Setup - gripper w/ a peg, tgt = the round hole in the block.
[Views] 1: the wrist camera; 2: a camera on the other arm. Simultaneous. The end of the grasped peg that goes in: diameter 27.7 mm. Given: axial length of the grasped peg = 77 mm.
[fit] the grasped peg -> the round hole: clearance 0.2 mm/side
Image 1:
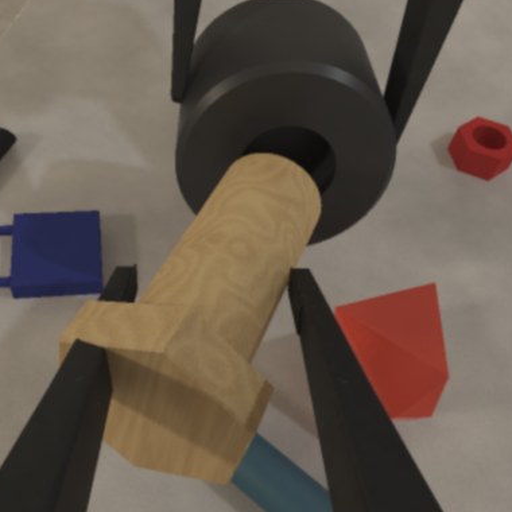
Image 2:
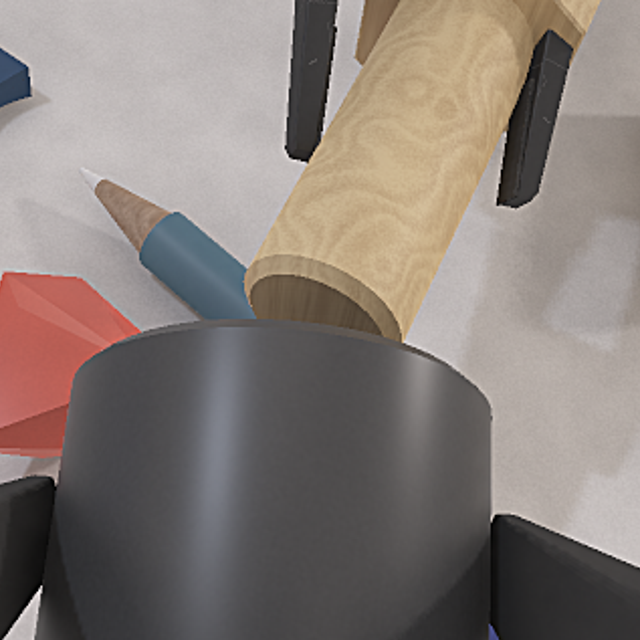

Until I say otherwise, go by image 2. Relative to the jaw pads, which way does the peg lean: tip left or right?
Left
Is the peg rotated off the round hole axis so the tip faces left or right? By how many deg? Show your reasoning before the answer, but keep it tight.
Tip at (316, 325)
50 mm back along its center line: (429, 106)
If it were straight, that would be at (334, 63)
The difference has a component of 99.8 px right
At about 5.65 px/mm, that's 99.8 / 5.65 = 17.7 mm
Its rear end leans asin(17.7 / 50) = 21° that way, so its tip points left
Final answer: 21° left
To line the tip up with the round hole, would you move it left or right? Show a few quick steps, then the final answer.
Tip at (316, 325), round hole at (278, 402)
Gap along the axis ≈ 13.7 mm
Pushed straight in, it lands at (310, 405)
Its miss has a component of 31.7 px right
Scale that way ≈ 6.41 px/mm
Offset = 31.7 / 6.41 = 4.9 mm
Final answer: Left
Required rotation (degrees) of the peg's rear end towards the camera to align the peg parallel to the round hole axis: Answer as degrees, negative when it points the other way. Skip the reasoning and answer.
6
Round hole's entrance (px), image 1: (287, 169)
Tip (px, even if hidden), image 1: (273, 194)
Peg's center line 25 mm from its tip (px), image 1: (240, 251)
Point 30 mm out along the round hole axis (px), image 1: (295, 236)
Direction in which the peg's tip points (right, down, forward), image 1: [0.38, -0.66, 0.65]
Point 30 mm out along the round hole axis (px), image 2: (292, 232)
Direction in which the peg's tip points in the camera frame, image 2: [-0.43, 0.85, -0.32]
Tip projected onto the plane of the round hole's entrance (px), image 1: (270, 166)
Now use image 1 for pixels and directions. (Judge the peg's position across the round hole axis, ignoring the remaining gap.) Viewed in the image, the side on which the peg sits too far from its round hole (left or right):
Left
